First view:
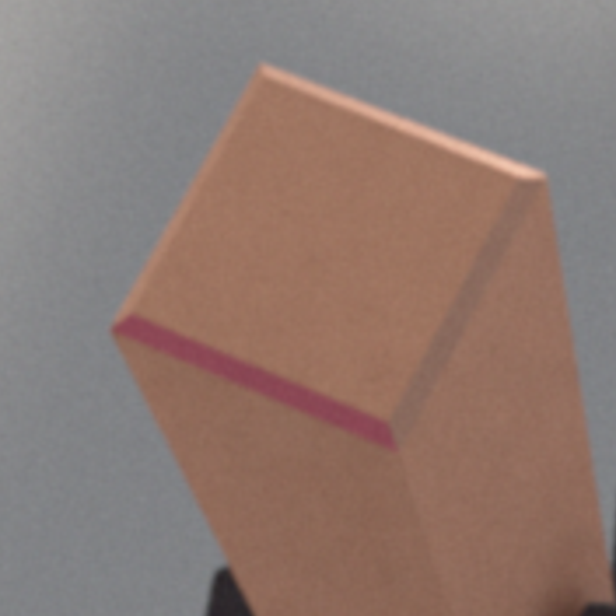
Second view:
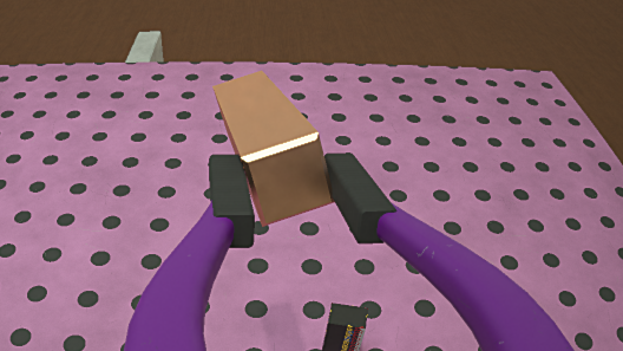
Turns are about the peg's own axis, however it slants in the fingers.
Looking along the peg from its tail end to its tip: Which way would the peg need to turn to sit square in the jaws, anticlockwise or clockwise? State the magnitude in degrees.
17° clockwise
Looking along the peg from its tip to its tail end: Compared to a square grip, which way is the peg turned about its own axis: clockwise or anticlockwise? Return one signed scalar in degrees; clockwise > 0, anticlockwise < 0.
17
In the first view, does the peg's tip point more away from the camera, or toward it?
Toward
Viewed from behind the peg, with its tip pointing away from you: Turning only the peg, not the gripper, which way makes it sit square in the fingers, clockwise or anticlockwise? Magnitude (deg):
17° clockwise
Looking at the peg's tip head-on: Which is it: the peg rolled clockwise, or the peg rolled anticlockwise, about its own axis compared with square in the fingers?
Clockwise
